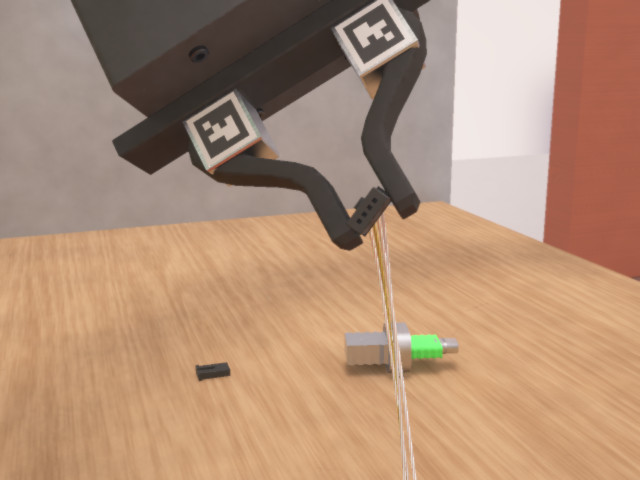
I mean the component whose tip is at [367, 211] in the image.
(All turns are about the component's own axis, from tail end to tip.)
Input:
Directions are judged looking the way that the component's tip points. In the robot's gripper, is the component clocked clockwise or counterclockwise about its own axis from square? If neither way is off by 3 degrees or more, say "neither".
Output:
clockwise
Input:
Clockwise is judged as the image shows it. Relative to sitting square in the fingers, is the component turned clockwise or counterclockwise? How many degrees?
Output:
counterclockwise, 23 degrees
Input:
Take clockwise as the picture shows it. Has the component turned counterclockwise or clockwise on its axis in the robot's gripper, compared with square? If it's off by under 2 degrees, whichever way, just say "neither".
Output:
counterclockwise
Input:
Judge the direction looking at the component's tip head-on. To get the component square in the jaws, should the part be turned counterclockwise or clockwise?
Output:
clockwise
